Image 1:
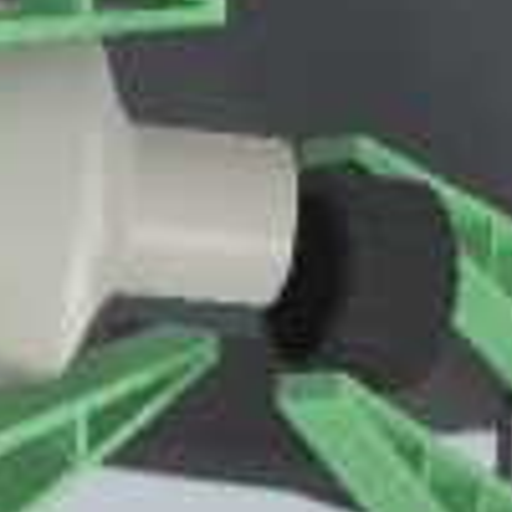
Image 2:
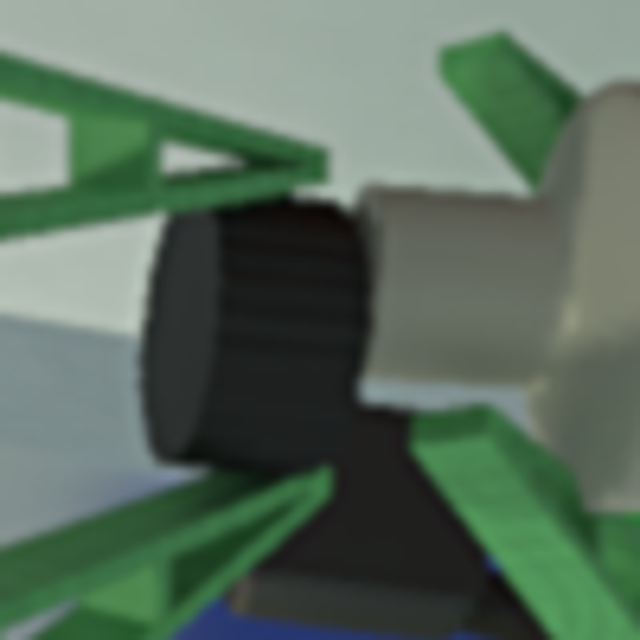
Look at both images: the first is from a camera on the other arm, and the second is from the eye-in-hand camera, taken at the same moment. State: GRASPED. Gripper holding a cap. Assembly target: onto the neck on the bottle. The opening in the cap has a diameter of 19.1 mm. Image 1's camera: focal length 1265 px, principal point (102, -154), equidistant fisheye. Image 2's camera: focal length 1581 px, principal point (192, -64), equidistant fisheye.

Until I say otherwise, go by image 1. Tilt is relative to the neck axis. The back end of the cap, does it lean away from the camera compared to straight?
Yes
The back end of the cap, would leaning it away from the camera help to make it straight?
No
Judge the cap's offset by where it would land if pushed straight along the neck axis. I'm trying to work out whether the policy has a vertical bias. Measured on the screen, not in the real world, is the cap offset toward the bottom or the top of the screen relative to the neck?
Bottom
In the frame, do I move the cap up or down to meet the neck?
up
